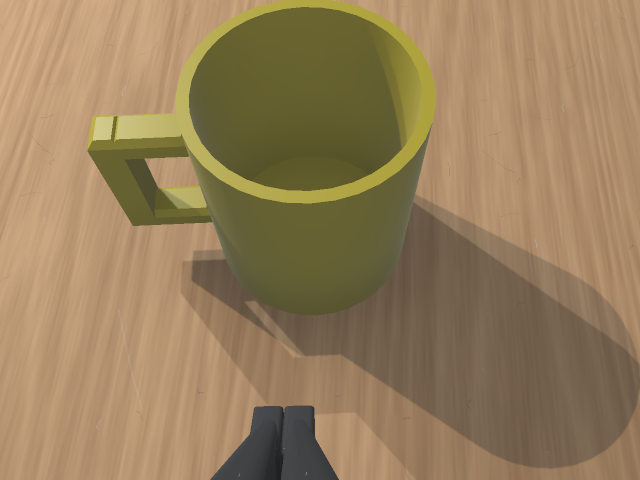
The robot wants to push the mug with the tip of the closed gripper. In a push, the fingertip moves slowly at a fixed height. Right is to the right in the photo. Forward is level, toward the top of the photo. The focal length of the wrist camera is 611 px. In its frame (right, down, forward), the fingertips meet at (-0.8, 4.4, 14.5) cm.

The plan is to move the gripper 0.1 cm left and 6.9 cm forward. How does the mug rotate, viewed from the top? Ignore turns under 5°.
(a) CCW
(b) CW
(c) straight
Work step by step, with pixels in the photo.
The push goes from (285, 425) to (288, 178).
In the photo, it goes mostly up.
The center of mass is at (291, 182). Projected to the push's height, it's at (286, 143).
The push's line passes through the center of mass.
Pushing up, through the center of mass, slides it with almost no turn.
Answer: c
